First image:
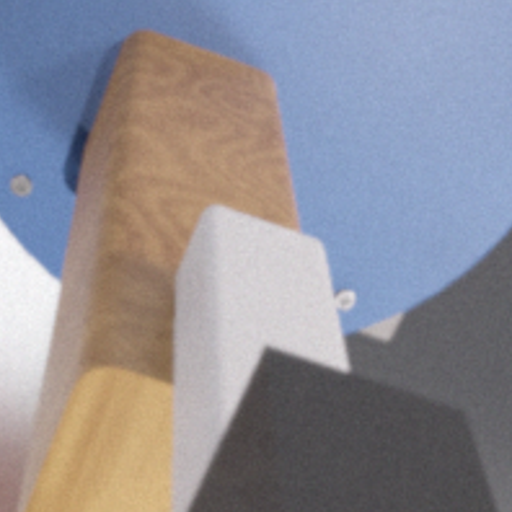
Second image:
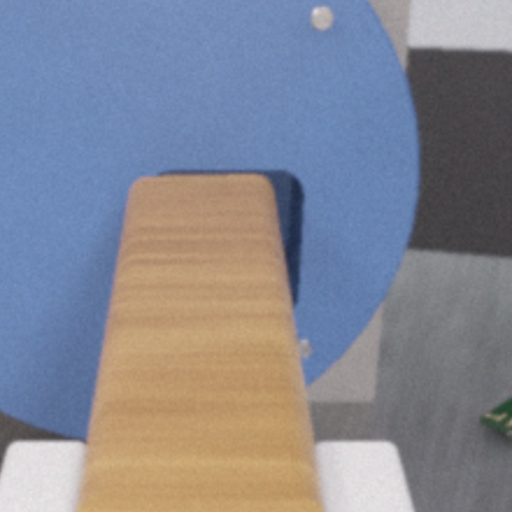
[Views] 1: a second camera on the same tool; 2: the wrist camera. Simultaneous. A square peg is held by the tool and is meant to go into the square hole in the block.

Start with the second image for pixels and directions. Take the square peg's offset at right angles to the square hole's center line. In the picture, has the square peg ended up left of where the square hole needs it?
Yes

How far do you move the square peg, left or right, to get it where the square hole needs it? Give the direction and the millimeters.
4 mm right

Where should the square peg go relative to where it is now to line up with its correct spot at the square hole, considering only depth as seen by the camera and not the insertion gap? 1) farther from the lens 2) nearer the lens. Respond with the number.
1

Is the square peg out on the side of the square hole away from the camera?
No

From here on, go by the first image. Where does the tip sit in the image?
(177, 124)

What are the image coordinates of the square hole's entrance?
(163, 141)

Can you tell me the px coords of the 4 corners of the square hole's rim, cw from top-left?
(112, 29), (279, 91), (211, 244), (54, 189)

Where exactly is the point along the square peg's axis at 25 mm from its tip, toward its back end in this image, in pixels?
(176, 176)

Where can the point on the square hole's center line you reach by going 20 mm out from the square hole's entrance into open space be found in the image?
(162, 182)

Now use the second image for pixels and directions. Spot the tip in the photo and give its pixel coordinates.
(200, 245)

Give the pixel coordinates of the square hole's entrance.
(222, 247)

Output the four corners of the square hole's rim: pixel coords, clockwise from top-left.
(143, 170), (306, 169), (297, 320), (144, 320)

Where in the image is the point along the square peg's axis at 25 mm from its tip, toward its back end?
(200, 293)

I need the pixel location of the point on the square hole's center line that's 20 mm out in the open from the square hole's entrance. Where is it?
(224, 285)

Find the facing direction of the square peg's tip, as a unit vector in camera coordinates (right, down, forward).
[0.08, -0.52, 0.85]

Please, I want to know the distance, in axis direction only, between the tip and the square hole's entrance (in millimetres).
2

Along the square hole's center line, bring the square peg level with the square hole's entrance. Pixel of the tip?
(200, 243)

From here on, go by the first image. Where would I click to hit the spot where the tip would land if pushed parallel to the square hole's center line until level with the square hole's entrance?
(177, 121)
